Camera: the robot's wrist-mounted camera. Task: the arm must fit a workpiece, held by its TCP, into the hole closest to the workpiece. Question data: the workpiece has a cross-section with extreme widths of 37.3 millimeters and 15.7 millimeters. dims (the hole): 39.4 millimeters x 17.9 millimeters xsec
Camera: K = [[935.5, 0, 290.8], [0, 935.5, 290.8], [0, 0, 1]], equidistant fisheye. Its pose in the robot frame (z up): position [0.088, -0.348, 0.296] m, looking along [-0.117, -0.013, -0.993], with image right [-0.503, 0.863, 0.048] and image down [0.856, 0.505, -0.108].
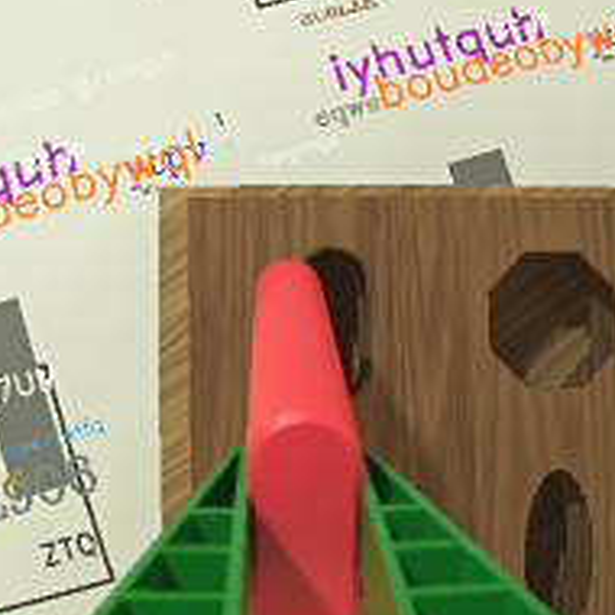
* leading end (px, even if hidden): [288, 333]
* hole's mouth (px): [334, 323]
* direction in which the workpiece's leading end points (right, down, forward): [-0.02, -0.22, 0.97]
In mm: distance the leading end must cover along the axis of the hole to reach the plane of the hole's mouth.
Unclear from nearly end-on: roughly 9 to 35 mm. A look from the side would settle it.
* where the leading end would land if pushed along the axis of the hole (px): [286, 336]
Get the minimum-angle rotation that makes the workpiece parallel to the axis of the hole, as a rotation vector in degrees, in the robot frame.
[9, -17, 0]
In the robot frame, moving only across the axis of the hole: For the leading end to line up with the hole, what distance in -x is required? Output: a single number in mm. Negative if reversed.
9
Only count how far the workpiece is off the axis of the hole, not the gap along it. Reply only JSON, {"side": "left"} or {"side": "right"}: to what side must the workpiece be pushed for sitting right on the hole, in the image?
{"side": "right"}
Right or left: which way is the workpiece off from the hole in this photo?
It's off to the left.
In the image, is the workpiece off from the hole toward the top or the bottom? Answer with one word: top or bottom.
bottom
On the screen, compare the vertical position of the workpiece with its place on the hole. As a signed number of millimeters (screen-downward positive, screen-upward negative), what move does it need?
-3 mm
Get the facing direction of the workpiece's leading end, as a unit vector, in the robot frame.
[-0.29, -0.15, -0.94]
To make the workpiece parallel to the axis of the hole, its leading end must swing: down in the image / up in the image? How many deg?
down, 19.1 deg
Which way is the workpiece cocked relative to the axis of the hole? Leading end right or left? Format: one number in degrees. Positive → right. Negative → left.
1.2
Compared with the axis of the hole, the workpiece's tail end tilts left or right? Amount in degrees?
left, 1.2 deg
